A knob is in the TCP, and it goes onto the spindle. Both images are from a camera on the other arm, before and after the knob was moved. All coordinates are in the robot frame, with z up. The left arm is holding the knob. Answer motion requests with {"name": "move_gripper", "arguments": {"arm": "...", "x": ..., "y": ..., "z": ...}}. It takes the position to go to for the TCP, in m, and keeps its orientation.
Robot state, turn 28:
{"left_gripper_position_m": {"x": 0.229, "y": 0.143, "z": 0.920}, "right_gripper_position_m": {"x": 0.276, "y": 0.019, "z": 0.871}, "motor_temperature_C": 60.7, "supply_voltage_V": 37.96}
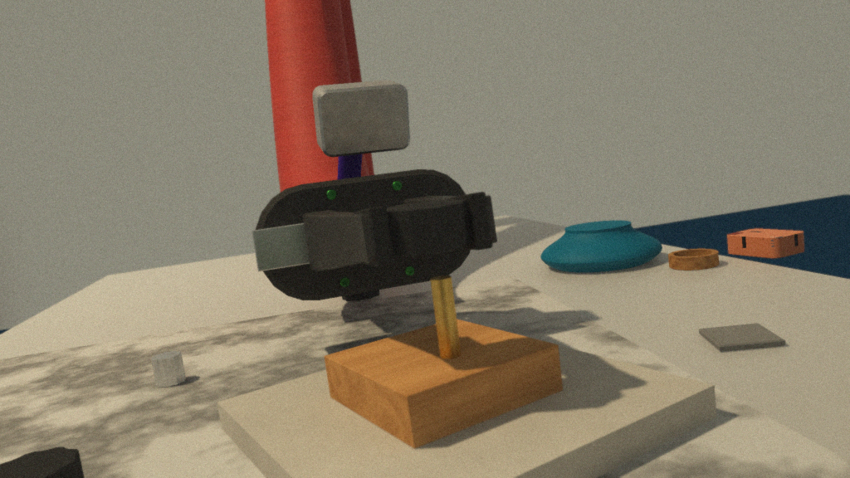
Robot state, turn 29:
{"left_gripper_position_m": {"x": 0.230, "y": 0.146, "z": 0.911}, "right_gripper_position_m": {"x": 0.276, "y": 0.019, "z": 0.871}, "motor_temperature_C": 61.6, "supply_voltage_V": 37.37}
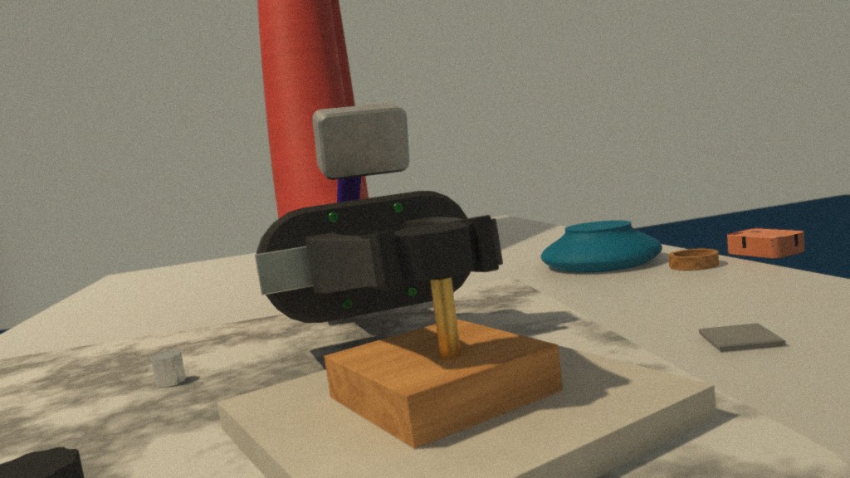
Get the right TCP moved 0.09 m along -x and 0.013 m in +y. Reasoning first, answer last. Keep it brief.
Now at {"x": 0.276, "y": 0.019, "z": 0.871}
Move by {"x": -0.090, "y": 0.013, "z": 0.000}
x: 0.276 - 0.090 = 0.186
y: 0.019 + 0.013 = 0.032
z: 0.871 + 0.000 = 0.871
Answer: {"name": "move_gripper", "arguments": {"arm": "right", "x": 0.186, "y": 0.032, "z": 0.871}}
